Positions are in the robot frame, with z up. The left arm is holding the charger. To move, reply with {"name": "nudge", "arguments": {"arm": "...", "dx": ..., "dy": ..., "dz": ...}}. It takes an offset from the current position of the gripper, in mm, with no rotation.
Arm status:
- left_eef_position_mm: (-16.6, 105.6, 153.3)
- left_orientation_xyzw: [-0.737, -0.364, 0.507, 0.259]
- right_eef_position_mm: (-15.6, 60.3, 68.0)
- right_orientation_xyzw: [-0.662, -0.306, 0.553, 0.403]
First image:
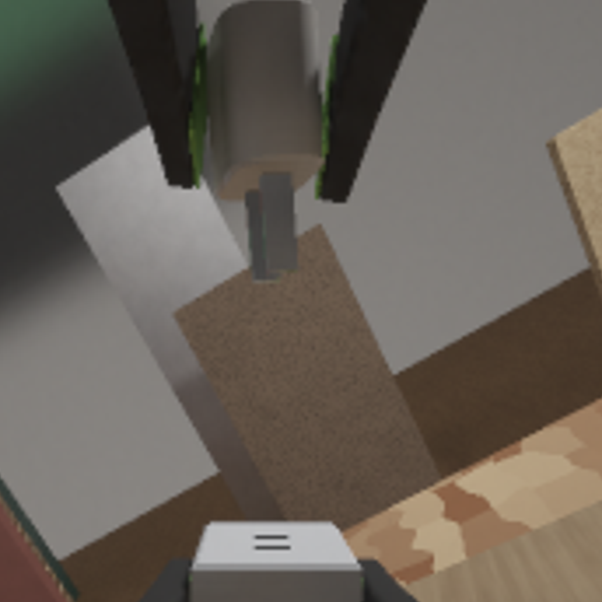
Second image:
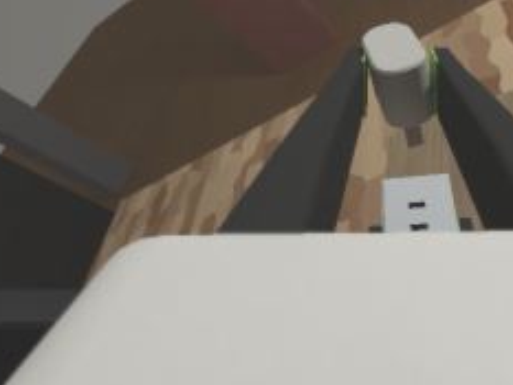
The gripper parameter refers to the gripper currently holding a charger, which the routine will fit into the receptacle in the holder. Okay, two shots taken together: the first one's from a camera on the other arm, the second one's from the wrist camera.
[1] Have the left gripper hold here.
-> {"name": "nudge", "arguments": {"arm": "left", "dx": 0.0, "dy": 0.0, "dz": 0.0}}
